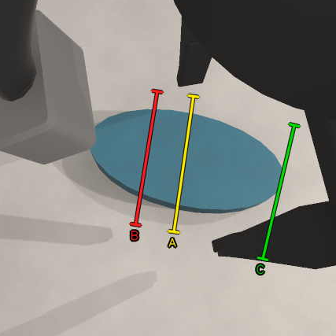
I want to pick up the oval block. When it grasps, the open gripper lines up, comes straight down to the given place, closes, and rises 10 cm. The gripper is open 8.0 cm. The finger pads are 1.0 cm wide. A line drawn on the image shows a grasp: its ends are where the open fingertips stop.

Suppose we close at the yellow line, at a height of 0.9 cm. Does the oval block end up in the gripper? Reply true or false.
true
